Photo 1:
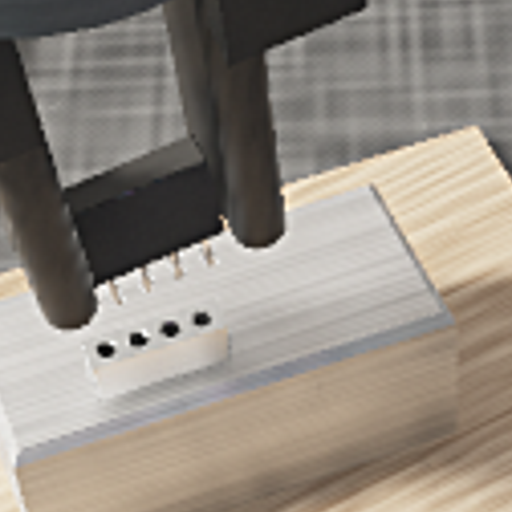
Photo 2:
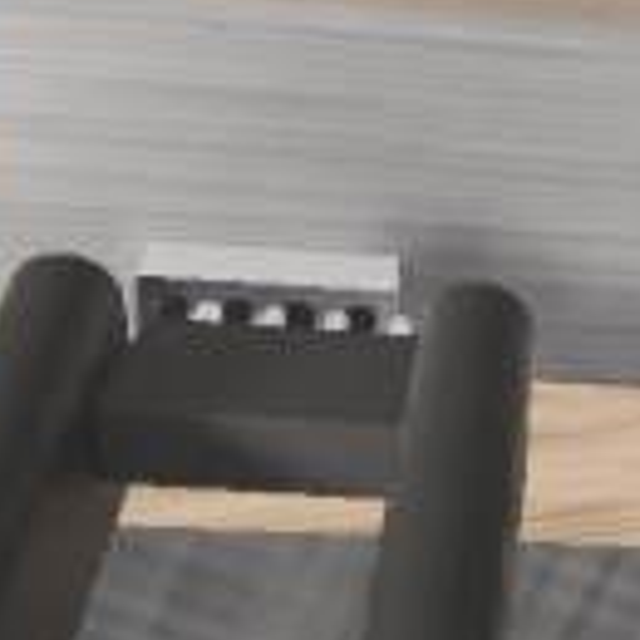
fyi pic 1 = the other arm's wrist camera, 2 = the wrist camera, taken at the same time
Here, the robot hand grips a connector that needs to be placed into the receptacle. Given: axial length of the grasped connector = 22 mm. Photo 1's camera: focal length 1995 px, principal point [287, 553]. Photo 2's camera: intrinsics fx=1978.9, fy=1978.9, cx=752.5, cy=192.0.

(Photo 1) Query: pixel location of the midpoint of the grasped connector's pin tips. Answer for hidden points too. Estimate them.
[163, 281]
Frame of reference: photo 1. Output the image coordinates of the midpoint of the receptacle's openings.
[154, 333]
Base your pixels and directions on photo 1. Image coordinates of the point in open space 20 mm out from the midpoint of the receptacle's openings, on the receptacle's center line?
[137, 238]
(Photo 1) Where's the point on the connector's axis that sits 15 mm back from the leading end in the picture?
[141, 211]
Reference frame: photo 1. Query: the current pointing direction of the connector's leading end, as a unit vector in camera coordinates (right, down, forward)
[0.16, 0.55, 0.82]
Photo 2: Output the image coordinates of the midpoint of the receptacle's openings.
[268, 317]
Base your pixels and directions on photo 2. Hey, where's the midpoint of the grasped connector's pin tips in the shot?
[305, 320]
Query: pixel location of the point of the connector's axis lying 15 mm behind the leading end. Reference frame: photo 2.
[269, 407]
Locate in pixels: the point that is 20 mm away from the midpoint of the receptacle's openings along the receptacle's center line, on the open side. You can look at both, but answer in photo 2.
[244, 431]
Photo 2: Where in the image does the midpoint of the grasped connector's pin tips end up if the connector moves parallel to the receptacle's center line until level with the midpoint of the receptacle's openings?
[311, 285]
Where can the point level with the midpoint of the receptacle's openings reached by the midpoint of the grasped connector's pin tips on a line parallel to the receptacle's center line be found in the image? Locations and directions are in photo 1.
[168, 312]
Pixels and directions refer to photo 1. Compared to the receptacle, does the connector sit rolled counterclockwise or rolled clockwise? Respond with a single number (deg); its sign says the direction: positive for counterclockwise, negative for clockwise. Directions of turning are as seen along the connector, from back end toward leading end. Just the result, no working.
2
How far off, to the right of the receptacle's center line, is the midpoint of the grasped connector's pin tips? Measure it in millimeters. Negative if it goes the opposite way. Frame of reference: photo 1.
3
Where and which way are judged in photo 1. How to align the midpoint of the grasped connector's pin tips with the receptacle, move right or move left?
left
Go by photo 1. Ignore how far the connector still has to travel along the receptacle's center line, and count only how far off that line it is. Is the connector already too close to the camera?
No
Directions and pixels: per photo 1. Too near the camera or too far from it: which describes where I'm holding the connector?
Too far from it.
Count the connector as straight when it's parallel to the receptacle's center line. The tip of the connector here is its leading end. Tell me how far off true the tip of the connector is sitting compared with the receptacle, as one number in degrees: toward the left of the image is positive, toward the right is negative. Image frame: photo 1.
-6°
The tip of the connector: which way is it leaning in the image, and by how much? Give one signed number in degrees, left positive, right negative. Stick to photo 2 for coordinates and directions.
-6°
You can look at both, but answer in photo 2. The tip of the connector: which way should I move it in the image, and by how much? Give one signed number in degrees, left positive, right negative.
6°
